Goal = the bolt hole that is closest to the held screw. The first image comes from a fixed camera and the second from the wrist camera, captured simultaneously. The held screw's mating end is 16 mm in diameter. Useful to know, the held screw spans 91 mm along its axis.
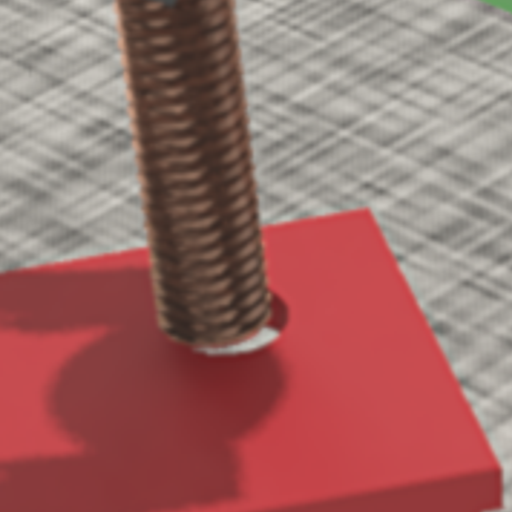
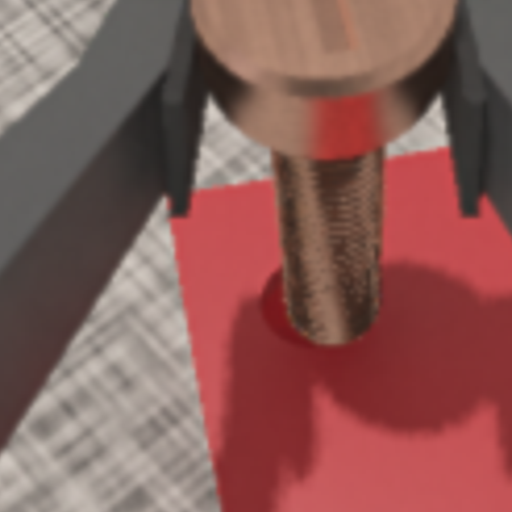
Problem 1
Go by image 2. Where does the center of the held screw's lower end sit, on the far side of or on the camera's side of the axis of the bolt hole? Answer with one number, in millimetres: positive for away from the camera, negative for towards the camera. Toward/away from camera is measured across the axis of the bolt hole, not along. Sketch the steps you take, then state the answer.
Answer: Image 2: tip at [333, 303], bolt hole at [311, 301]
Image 1: tip at [215, 319], bolt hole at [226, 316]
Let g be the gap along the axis, d the offset away from image 2's camera, and s the offset to the right in image 2
s ≈ 3.8 mm
In image 2 it looks -0.5 mm out along the axis: 0.44 g + 0.9 d - 0.02 s = -0.5
In image 1 it looks -0.3 mm out along the axis: 0.83 g - 0.01 d - 0.56 s = -0.3
Solving: g = 2.2 mm, d = -1.5 mm
Answer: -1.5
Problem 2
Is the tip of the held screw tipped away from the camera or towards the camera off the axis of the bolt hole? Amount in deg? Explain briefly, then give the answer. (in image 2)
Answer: If it were straight, the held screw would be seen about 26° from end-on
It's seen about 24° from end-on
Its top leans 26 - 24 = 2° towards the camera, so its tip points away from the camera
Answer: 2° away
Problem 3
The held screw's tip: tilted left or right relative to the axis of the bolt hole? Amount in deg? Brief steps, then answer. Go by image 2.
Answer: Tip at [333, 303]
50 mm back along its center line: [328, 157]
If it were straight, that would be at [335, 144]
The difference has a component of 6.9 px left
At about 7.3 px/mm, that's 6.9 / 7.3 = 0.9 mm
Its top leans asin(0.9 / 50) = 1° that way, so its tip points right
Answer: 1° right
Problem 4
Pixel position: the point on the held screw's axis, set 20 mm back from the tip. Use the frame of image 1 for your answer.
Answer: [199, 195]
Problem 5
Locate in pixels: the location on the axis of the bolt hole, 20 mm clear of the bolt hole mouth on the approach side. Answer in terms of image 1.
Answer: [217, 194]
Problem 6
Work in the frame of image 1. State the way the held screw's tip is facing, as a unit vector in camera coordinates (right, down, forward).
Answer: [0.17, 0.86, 0.49]
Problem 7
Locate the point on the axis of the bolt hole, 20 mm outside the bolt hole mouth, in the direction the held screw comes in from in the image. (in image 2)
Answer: [310, 245]
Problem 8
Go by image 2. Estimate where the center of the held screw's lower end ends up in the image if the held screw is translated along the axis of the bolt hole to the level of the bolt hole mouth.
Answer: [333, 309]
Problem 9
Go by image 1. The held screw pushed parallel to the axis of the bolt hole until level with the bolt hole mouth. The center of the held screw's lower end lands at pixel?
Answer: [216, 333]
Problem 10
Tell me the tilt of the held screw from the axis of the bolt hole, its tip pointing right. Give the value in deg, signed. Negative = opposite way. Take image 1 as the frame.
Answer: +2
